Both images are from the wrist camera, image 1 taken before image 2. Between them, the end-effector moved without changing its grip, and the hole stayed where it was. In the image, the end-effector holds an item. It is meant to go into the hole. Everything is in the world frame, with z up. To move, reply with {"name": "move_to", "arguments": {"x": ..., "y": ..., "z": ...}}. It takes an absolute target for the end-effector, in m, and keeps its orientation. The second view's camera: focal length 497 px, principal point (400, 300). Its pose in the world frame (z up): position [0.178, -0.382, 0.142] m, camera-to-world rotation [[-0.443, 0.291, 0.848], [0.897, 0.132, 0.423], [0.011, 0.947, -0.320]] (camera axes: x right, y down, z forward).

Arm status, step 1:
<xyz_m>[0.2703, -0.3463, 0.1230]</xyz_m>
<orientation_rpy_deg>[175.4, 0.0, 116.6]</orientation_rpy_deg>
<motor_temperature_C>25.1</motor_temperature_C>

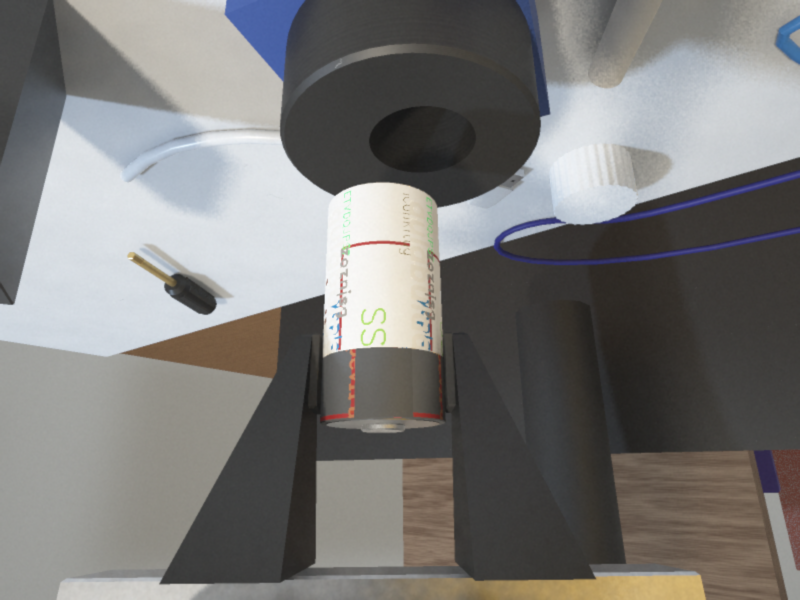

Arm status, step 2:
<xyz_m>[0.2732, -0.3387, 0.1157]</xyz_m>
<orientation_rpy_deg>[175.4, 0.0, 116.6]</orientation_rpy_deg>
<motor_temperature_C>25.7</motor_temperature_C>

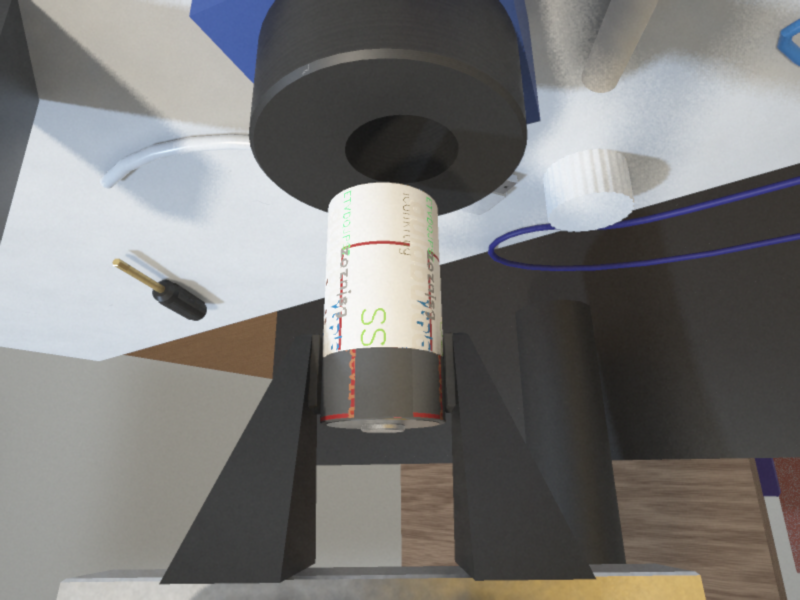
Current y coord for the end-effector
-0.3387 m

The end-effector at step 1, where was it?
[0.2703, -0.3463, 0.1230]

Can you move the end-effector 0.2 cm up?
{"name": "move_to", "arguments": {"x": 0.2732, "y": -0.3387, "z": 0.1177}}
